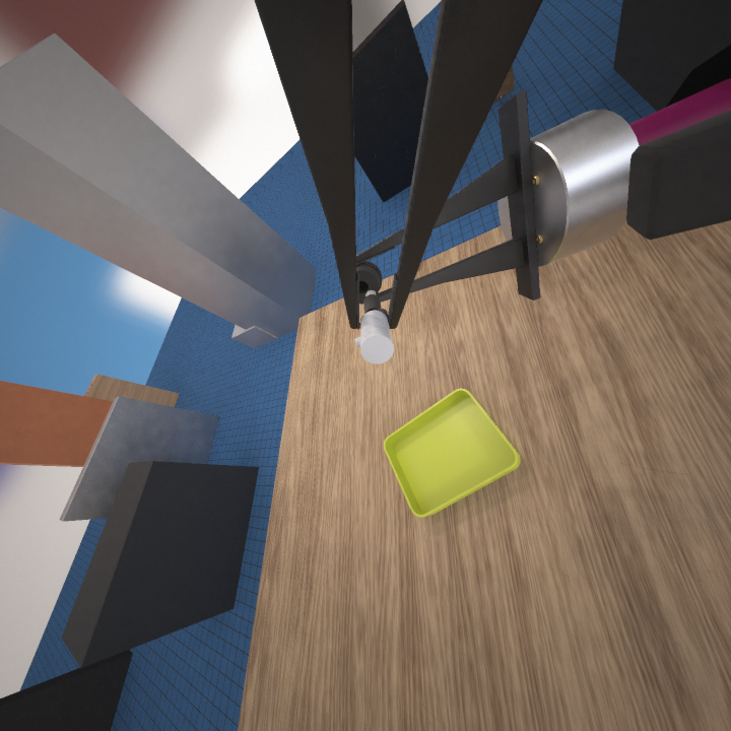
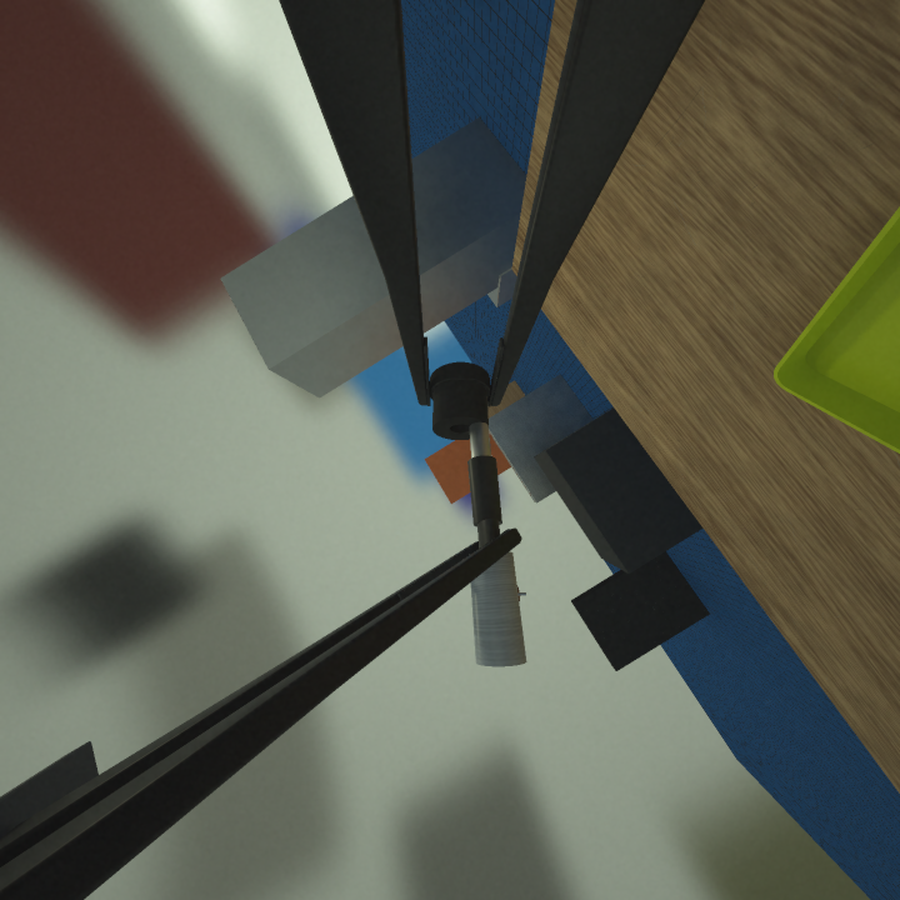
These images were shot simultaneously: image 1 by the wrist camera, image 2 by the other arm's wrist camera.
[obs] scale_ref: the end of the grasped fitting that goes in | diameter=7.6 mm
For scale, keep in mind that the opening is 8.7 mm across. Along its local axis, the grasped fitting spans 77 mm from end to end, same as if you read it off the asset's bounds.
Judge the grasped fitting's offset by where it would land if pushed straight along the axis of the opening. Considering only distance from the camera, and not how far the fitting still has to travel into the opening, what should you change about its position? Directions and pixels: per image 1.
Move it closer to the camera
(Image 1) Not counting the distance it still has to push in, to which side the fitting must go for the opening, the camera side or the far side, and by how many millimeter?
To the camera side, 3.3 mm.
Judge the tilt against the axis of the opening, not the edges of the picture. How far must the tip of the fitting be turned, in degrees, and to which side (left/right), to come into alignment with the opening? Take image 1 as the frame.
5 degrees, right
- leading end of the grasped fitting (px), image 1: (371, 295)
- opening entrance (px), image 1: (362, 287)
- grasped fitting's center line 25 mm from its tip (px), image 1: (372, 307)
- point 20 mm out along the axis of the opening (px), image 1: (359, 296)
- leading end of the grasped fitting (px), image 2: (478, 426)
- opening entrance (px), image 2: (460, 429)
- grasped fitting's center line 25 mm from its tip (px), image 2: (484, 486)
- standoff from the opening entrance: 0.5 mm
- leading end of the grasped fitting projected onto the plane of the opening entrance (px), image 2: (478, 425)
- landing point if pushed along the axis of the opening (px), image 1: (371, 295)
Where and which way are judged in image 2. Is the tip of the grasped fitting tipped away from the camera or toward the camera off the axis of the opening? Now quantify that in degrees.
5° away
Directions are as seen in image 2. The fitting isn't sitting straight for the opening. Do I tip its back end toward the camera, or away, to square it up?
Away
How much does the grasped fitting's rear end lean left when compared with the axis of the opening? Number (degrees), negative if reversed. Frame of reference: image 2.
-2
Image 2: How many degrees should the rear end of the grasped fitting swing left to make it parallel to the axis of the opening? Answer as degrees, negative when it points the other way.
2
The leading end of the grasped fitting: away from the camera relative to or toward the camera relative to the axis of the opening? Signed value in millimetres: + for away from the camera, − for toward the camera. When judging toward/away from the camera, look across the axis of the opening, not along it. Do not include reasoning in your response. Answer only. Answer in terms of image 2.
-3.2
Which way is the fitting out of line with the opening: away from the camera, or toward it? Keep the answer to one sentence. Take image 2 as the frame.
It is out of line toward the camera.
